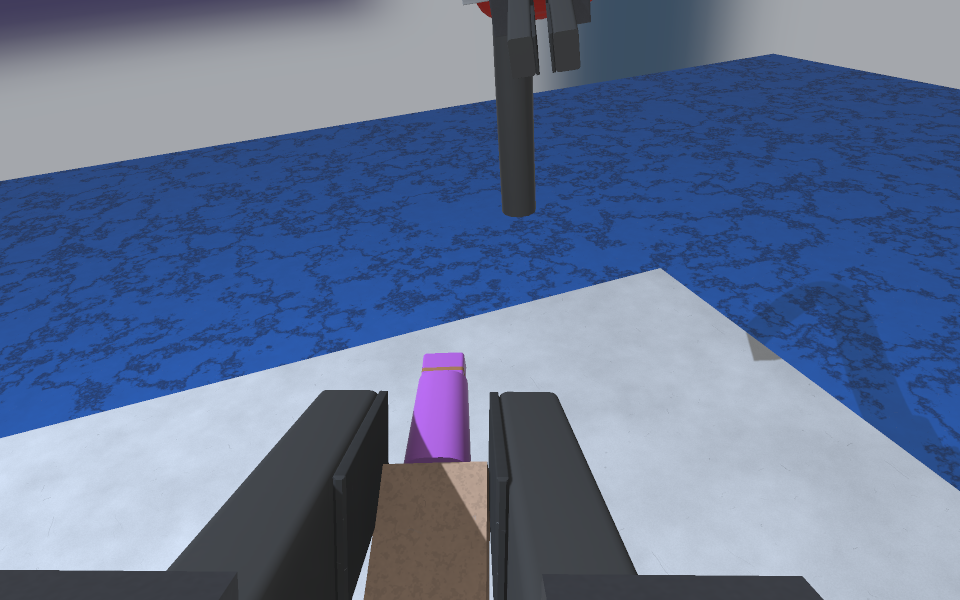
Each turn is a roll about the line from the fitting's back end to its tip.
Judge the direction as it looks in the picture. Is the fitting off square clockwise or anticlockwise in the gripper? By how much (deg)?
Anticlockwise, 5.6°
